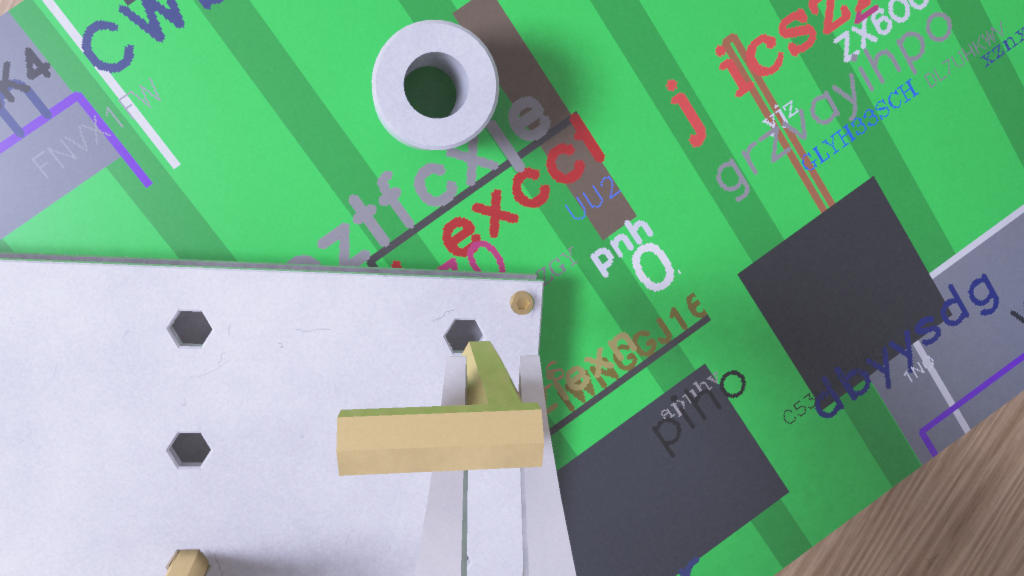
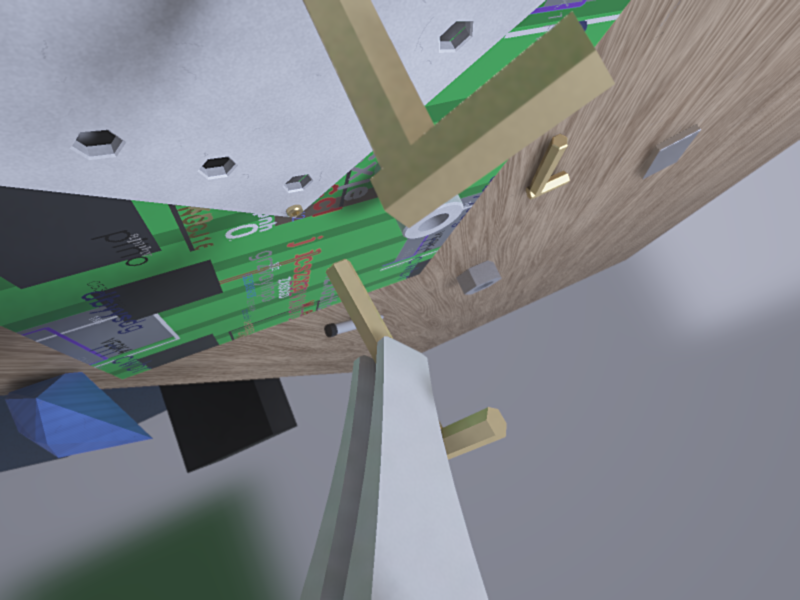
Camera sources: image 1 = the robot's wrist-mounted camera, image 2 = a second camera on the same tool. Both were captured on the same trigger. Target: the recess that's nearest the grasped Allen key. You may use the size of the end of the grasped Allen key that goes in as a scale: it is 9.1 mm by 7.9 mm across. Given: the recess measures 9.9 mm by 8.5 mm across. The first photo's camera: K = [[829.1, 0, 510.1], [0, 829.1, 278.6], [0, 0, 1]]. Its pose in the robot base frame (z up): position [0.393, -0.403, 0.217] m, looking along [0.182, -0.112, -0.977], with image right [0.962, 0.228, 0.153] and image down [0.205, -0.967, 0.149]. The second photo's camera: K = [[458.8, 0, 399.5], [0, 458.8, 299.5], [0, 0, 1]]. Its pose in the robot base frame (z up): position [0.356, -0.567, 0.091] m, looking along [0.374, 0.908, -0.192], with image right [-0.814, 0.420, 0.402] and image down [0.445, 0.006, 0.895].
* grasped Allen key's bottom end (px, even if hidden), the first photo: (479, 359)
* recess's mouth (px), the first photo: (464, 337)
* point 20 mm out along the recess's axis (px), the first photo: (473, 356)
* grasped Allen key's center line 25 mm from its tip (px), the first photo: (487, 381)
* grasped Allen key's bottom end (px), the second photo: (337, 265)
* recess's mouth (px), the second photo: (298, 183)
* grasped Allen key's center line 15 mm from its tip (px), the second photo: (359, 305)
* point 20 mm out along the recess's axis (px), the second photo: (320, 236)
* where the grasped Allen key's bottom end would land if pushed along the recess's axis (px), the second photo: (302, 184)
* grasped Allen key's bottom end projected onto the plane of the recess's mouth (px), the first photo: (465, 329)
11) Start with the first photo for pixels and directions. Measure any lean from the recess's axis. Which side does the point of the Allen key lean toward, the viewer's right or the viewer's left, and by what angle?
The viewer's right, 3°
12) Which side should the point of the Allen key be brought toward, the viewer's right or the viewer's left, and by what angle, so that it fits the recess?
The viewer's left, 3°
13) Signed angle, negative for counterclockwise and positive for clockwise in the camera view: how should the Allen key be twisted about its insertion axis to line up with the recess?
4°
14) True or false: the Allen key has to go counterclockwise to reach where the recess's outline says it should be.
False.
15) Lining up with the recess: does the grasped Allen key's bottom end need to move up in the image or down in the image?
down
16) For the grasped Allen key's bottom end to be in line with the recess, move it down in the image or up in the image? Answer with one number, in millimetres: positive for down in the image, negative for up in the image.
2.0
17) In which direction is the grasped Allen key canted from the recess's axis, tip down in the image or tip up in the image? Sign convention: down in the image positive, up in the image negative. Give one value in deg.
5
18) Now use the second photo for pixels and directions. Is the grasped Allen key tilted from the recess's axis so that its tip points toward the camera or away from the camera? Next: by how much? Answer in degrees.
toward, 1°
